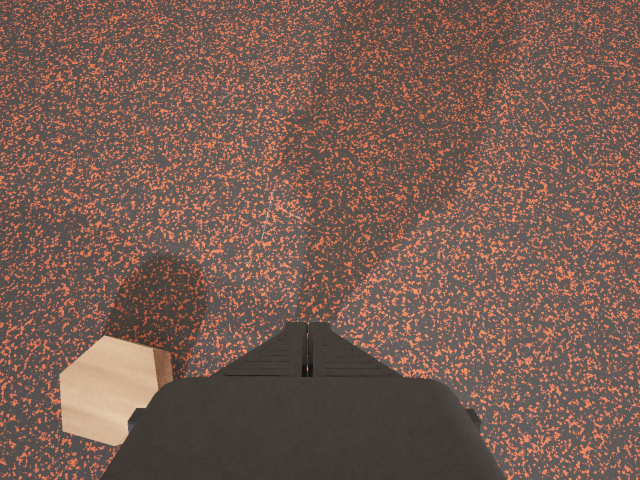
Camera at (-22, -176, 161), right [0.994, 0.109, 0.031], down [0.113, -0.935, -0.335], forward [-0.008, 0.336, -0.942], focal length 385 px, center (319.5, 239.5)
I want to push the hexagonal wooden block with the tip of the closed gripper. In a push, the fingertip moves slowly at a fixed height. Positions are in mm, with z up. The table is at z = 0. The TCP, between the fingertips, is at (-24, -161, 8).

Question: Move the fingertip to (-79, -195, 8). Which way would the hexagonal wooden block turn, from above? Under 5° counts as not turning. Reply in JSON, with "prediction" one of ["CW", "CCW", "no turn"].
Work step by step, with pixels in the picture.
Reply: The push goes from (307, 334) to (142, 413).
In the picture, it goes mostly left.
The center of mass is at (120, 387).
The push's line passes below the center of mass.
Pushing left, below the center of mass, turns it clockwise.
Answer: {"prediction": "CW"}
